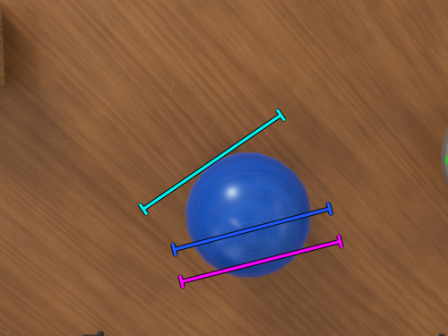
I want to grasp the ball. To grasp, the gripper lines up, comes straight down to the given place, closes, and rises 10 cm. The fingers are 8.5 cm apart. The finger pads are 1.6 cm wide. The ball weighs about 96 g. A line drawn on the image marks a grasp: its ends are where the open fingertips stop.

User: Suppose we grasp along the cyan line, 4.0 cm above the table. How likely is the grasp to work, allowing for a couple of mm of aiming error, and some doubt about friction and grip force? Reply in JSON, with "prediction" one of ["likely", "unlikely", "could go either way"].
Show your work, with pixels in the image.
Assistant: Open fingertips: (143, 209) and (280, 115)
Way in: clear.
The fingers overlap it by 1.2 cm from their tips.
They meet a corner or a slope.
That's too steep for friction to hold.
Answer: {"prediction": "unlikely"}
